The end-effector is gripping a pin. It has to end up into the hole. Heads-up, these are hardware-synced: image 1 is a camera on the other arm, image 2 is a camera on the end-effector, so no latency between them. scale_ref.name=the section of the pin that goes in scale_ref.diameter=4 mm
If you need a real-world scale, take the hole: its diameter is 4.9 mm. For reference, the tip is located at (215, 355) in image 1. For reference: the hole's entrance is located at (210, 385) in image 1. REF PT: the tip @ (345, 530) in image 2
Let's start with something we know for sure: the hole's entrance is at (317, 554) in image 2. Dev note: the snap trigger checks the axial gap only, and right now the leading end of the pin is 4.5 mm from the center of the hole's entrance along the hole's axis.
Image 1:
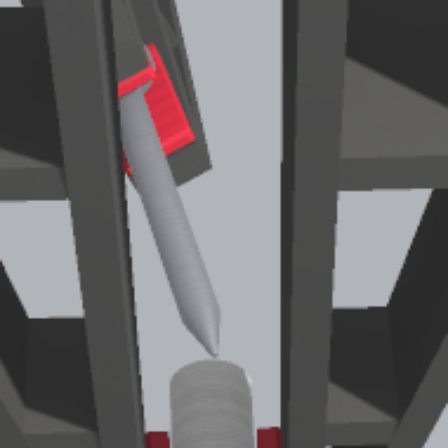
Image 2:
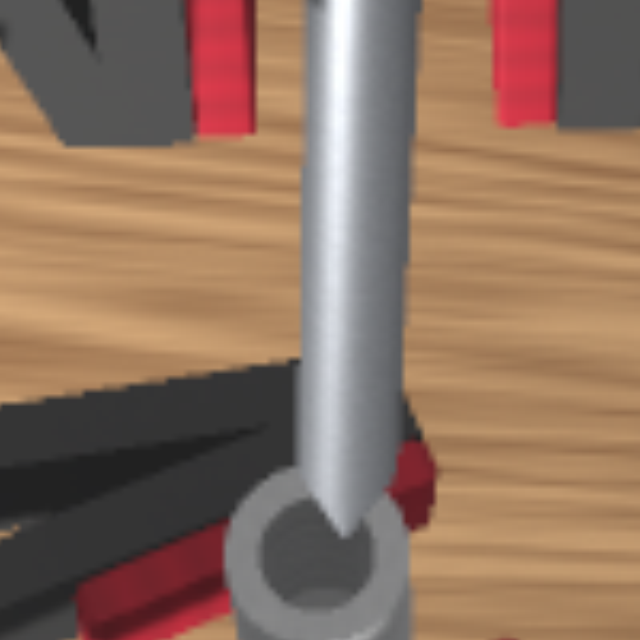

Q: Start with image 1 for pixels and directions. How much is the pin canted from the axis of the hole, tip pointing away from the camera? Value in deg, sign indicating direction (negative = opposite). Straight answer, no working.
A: -7.4
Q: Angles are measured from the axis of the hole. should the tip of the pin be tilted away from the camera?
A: yes
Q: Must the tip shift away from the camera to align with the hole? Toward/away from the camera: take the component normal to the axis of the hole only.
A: no
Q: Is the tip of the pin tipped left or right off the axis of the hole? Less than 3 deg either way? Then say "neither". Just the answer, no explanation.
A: right
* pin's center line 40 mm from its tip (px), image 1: (131, 114)
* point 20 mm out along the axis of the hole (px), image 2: (304, 431)
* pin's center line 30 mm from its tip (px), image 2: (358, 145)
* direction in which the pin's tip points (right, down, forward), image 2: [-0.04, 0.56, 0.83]
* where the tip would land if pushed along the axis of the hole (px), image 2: (347, 555)
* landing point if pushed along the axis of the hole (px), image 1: (216, 392)
